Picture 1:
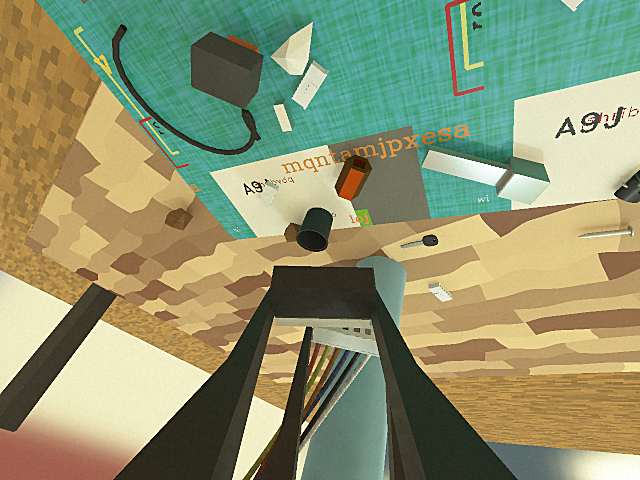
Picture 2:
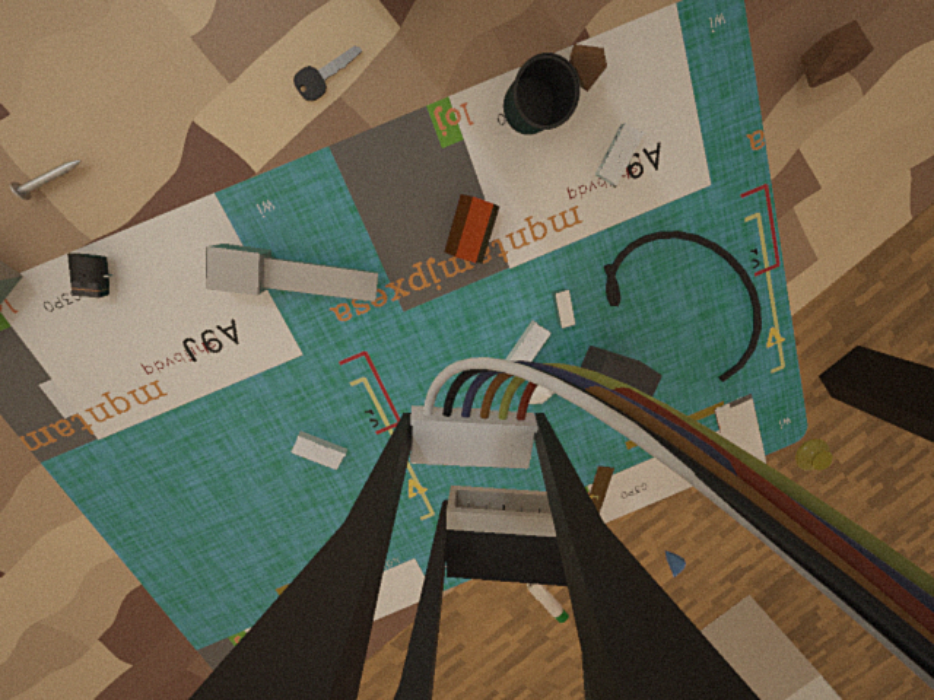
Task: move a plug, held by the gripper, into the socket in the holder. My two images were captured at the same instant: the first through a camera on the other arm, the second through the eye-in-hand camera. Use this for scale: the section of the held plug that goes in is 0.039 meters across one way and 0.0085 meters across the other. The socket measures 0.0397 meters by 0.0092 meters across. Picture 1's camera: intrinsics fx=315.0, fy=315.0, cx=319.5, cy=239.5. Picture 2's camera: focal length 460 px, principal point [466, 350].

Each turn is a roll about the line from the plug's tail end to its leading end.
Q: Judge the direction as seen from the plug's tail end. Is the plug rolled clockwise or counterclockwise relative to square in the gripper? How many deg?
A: 6° counterclockwise

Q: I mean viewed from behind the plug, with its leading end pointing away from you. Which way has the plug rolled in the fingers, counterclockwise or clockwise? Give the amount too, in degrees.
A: 6° counterclockwise
